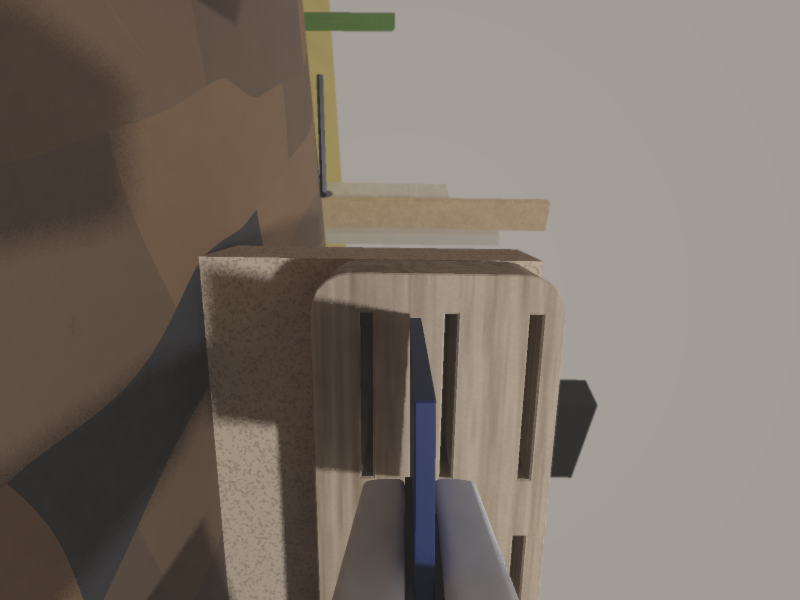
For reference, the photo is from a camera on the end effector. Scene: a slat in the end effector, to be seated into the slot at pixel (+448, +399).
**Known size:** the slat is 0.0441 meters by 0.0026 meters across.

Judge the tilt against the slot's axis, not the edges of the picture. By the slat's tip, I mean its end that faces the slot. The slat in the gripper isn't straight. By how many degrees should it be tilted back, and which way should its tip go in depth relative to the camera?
5°, tip toward the camera
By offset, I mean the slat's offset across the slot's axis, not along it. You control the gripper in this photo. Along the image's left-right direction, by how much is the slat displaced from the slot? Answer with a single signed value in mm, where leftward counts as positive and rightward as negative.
+8.3 mm
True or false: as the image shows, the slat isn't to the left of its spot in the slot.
False
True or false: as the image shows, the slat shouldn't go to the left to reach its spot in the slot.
True
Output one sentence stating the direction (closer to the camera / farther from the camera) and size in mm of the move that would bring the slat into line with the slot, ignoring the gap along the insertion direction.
Move it 1.4 mm farther from the camera.
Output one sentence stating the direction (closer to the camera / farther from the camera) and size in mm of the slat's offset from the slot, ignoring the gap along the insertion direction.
The slat is 1.4 mm closer to the camera.
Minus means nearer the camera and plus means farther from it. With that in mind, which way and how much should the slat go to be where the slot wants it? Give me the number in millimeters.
+1.4 mm
